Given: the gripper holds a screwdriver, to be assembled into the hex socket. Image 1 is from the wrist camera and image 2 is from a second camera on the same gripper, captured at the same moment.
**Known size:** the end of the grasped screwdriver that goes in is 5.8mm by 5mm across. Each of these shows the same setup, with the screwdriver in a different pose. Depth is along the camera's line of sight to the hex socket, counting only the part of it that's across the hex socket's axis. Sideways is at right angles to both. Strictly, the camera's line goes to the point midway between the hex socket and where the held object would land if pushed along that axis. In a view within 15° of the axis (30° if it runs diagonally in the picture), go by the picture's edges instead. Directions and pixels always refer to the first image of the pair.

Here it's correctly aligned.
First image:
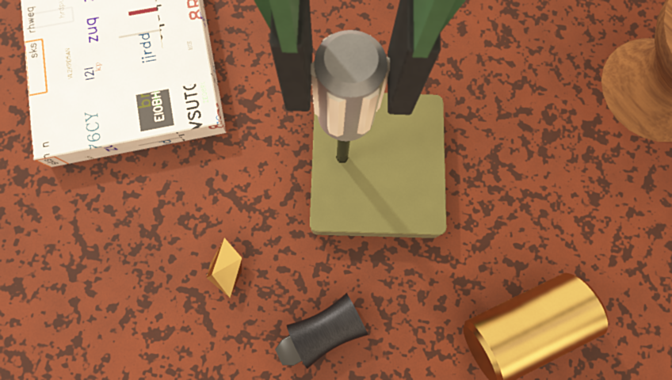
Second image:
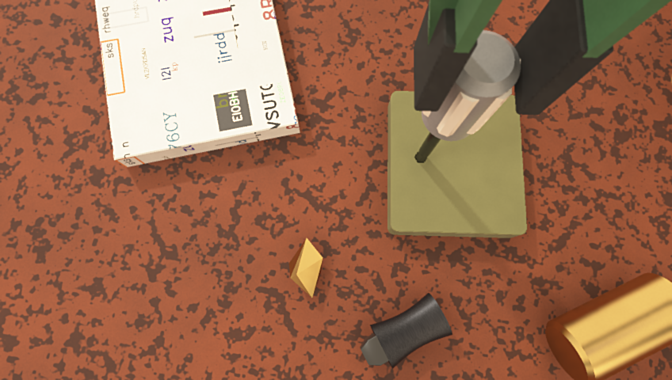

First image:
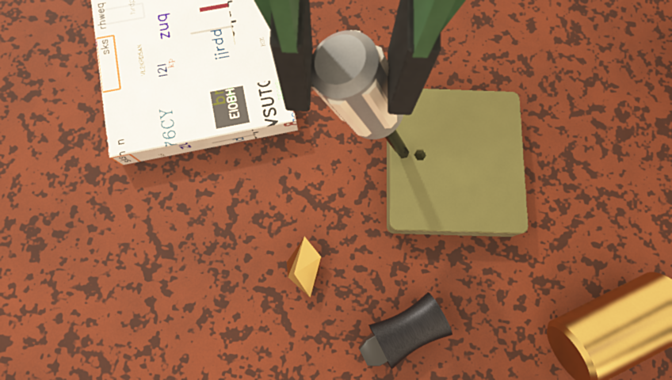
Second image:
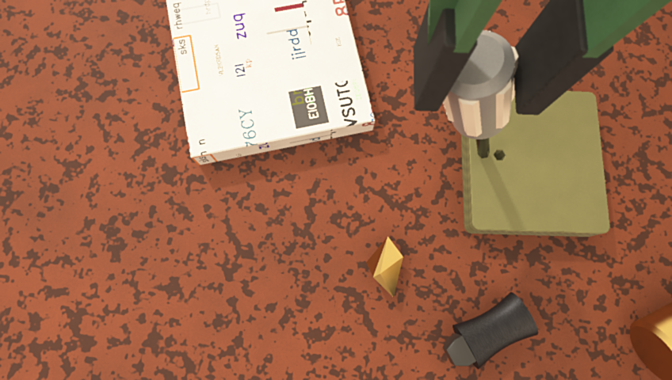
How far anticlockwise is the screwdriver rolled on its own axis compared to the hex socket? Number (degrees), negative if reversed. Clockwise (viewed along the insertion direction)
+8
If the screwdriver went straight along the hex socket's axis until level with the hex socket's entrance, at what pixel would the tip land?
[403, 154]

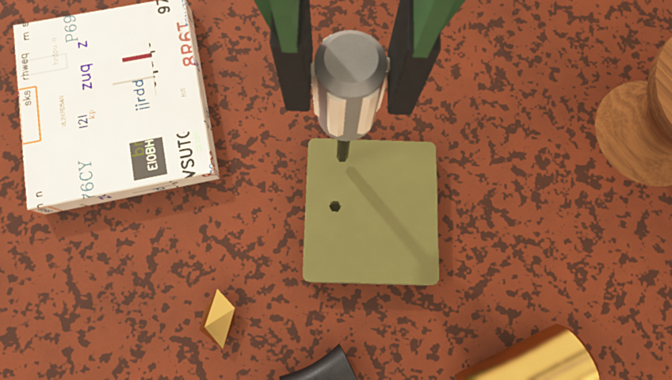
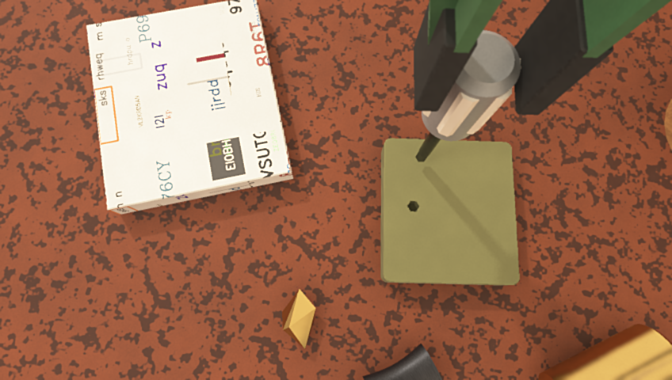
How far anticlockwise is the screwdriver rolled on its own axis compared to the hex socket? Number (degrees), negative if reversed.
0
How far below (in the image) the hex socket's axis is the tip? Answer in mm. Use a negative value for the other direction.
-24.0
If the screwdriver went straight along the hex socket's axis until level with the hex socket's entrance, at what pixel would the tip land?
[341, 160]

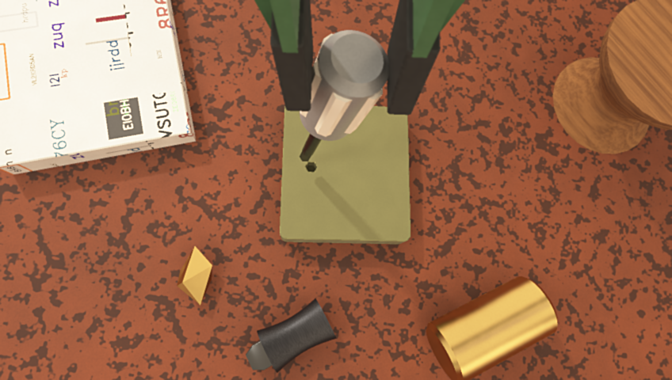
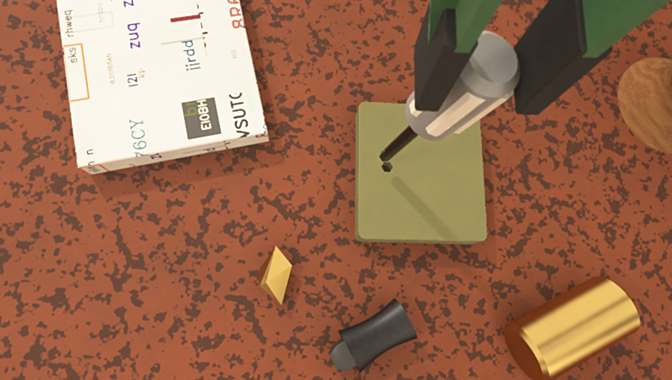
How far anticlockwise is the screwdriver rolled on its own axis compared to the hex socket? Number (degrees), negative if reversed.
+5
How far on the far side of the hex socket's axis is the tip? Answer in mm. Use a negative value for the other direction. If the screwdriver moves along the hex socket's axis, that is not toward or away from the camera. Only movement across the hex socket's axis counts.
+1.8
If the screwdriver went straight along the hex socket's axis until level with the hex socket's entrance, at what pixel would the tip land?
[304, 162]

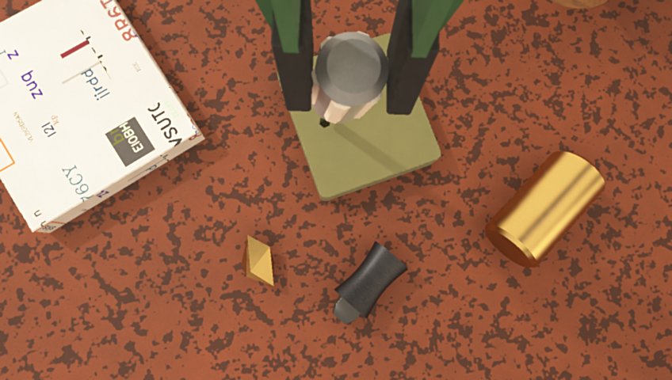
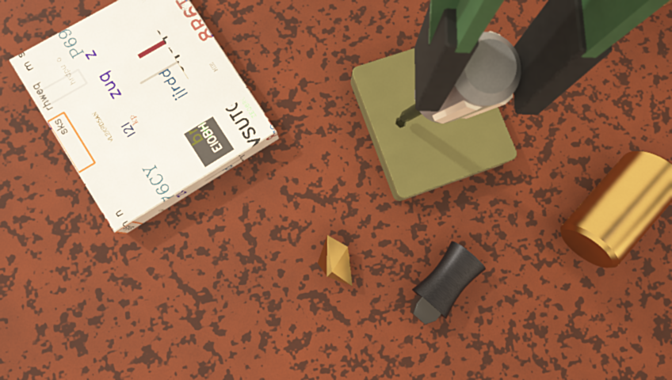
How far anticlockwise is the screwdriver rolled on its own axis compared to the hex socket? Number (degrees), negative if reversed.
-14
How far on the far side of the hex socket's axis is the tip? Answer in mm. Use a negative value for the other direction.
+1.0
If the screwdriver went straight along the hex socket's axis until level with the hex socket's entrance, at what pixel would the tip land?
[326, 120]
